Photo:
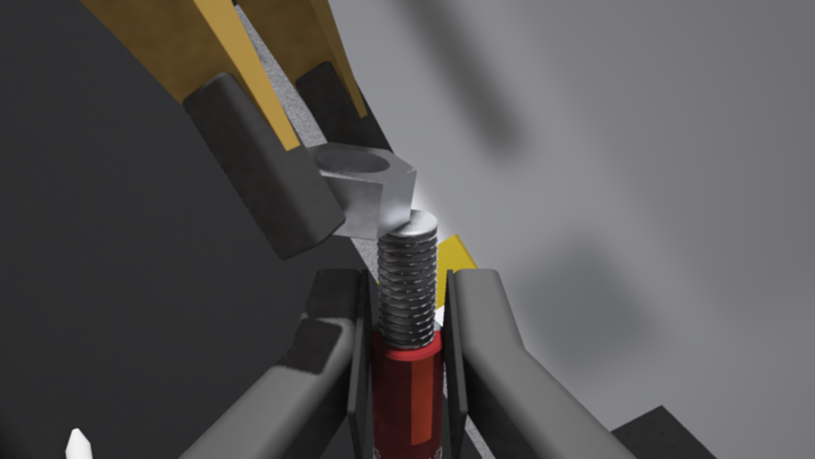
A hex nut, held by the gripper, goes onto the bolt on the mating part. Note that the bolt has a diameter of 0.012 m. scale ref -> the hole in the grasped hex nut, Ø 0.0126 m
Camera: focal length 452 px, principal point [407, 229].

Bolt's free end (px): [407, 220]
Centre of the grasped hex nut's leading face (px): [348, 213]
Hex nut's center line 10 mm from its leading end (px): [354, 161]
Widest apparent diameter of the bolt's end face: 61 px
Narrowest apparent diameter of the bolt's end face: 24 px
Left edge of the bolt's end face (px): [376, 220]
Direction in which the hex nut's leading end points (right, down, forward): [-0.15, 0.89, 0.42]
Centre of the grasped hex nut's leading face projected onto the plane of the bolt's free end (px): [349, 222]
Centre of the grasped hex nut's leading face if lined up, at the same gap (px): [407, 211]
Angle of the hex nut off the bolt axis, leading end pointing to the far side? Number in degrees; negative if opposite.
1
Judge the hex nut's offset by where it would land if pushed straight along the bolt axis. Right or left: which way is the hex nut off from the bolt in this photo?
It's off to the left.
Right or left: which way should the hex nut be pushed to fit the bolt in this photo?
It should be pushed to the right.
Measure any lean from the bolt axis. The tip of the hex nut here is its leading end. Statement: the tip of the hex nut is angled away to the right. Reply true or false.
false
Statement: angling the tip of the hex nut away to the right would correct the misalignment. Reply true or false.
true
